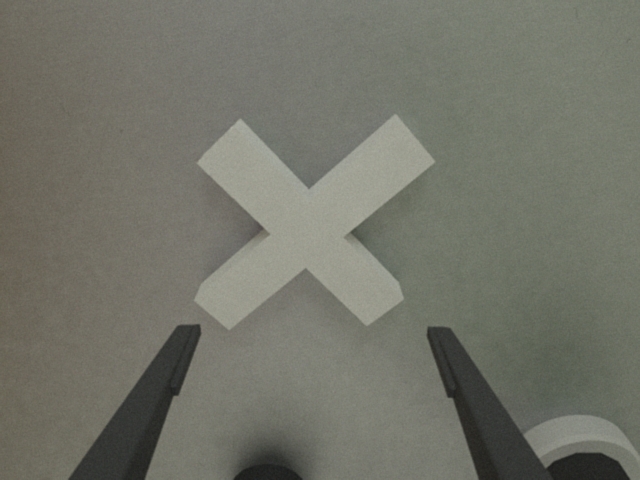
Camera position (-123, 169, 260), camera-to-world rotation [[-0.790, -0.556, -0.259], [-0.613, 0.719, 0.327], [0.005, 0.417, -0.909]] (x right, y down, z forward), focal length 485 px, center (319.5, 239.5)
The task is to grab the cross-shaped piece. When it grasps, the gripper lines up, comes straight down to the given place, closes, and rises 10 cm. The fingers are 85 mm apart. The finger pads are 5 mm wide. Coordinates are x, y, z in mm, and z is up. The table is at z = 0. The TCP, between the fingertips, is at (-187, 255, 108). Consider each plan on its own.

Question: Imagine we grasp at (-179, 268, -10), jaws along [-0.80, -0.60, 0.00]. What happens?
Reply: A finger hits the table on the way in.

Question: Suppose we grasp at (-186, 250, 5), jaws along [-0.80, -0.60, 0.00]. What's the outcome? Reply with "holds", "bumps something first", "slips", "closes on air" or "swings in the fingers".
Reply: slips

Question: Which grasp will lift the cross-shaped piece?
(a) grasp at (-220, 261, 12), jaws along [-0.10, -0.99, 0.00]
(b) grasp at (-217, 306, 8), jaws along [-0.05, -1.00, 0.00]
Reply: (a)

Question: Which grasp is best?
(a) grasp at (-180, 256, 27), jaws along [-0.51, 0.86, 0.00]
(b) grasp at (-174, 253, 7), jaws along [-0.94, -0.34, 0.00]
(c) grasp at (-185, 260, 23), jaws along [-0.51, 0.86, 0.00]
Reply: (b)

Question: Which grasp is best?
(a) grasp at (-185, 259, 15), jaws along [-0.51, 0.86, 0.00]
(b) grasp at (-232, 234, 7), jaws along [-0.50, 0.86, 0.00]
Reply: (a)
